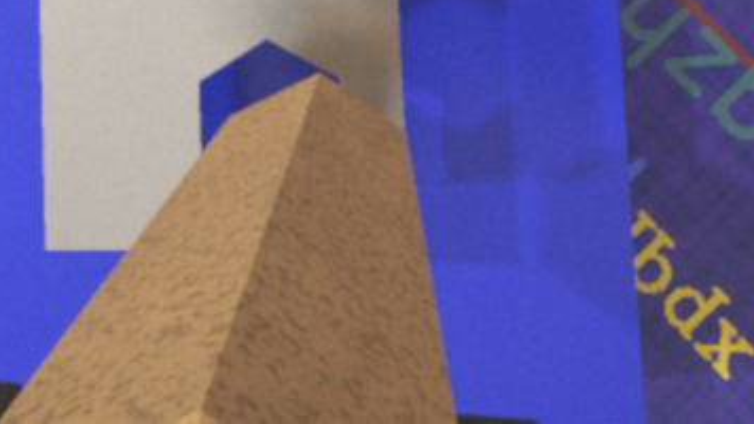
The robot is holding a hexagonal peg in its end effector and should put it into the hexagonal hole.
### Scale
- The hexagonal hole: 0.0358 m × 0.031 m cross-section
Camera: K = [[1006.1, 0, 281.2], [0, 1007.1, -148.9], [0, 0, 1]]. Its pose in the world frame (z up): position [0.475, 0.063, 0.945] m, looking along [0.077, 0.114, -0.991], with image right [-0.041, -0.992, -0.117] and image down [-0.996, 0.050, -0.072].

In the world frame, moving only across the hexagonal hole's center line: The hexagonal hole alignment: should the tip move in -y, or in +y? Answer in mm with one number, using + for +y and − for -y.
13.2
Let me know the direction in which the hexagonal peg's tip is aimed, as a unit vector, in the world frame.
[0.00, 0.03, -1.00]
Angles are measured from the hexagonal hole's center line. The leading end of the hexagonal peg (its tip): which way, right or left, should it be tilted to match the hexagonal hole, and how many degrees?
Right, 2°
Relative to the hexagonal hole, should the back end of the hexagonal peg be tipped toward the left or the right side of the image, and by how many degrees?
Toward the left side, 2 degrees
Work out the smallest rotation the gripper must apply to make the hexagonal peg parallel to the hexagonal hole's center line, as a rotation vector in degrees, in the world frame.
[-2, 0, 0]
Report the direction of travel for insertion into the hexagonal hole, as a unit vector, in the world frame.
[0.00, 0.00, -1.00]
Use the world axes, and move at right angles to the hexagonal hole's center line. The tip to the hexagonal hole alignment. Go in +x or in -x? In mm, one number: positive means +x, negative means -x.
1.2
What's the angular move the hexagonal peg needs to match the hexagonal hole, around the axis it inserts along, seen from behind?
6 degrees counterclockwise
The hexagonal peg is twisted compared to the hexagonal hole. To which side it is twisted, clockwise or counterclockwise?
Clockwise
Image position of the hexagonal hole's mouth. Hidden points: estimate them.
[269, 121]
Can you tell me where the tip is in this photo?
[314, 174]
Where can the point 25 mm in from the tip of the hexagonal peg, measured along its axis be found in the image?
[304, 214]
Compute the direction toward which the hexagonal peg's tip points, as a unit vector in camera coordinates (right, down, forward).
[0.09, 0.08, 0.99]
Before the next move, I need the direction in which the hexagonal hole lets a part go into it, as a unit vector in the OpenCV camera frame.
[0.12, 0.07, 0.99]
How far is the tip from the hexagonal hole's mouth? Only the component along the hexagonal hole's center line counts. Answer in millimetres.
Hard to tell from nearly end-on: about 25 to 48 mm. A side view would help.
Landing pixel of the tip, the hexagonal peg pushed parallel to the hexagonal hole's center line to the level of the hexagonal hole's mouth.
[330, 126]
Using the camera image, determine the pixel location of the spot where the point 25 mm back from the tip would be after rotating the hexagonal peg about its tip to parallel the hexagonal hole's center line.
[299, 215]
